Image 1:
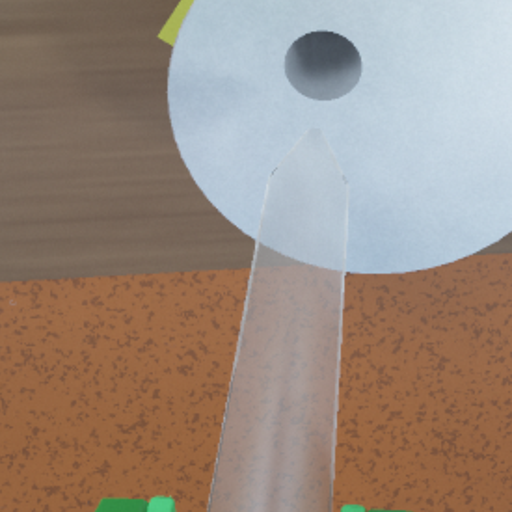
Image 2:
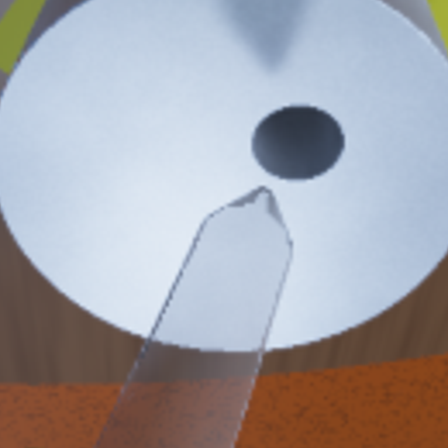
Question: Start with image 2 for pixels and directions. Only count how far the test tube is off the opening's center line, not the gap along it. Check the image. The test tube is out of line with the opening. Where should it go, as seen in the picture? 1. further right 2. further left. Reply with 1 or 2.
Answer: 1
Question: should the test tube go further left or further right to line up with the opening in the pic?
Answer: further right
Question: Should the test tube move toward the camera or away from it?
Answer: away
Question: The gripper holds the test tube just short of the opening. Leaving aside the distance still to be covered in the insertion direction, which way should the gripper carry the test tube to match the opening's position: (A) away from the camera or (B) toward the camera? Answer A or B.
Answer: A
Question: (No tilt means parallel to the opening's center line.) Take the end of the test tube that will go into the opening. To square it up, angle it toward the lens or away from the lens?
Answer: Toward the lens
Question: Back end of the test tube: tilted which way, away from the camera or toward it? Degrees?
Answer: Toward the camera, 3°
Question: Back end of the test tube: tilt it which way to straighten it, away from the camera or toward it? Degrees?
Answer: Away from the camera, 3°
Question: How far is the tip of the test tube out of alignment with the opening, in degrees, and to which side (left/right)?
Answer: 12 degrees, right
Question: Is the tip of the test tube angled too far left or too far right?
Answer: Too far right
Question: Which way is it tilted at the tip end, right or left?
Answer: right
